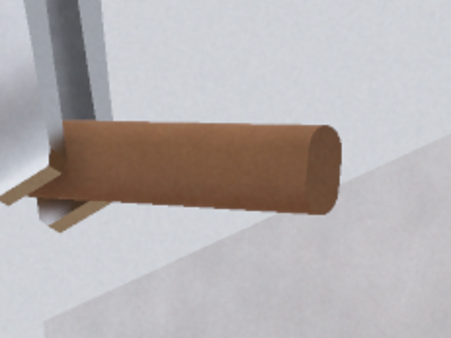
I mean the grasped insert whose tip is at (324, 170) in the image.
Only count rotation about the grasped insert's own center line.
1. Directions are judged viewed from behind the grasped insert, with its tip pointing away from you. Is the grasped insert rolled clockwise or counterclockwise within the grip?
clockwise
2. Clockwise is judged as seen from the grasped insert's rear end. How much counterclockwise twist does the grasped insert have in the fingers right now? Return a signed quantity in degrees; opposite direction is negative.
-16.4
